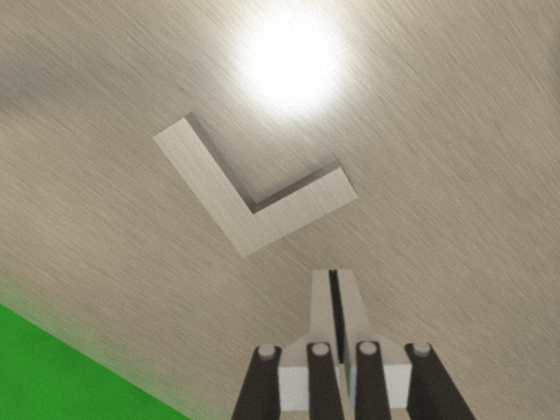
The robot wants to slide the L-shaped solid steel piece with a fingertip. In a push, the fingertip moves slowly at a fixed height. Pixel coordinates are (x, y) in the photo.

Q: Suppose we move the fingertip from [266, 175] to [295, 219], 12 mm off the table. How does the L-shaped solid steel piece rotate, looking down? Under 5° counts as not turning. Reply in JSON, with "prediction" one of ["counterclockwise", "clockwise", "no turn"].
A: {"prediction": "clockwise"}
